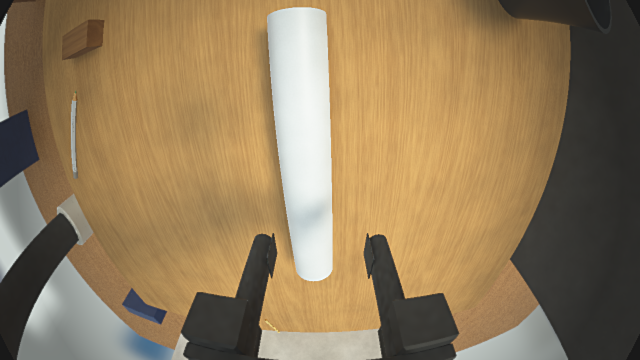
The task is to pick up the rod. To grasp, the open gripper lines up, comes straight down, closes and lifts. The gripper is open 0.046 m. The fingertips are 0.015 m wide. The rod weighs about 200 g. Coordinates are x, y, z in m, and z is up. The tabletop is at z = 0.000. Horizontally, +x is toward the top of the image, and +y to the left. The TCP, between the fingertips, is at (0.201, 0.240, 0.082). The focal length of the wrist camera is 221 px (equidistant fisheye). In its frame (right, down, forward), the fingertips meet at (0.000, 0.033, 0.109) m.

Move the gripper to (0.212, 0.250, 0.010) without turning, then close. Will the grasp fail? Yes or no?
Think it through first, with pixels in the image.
Open fingertips: (278, 167) and (337, 167)
Their height above the table: 0.010 m
Way in: clear.
The fingers overlap it by 0.026 m from their tips.
Width at the pads: 0.036 m
Once gripped, the pads press on it head-on.
Weight: about 200 g
Center of mass: (306, 169), 0.002 m horizontally from the middle of where it's gripped
The pads can hold that.
Answer: No
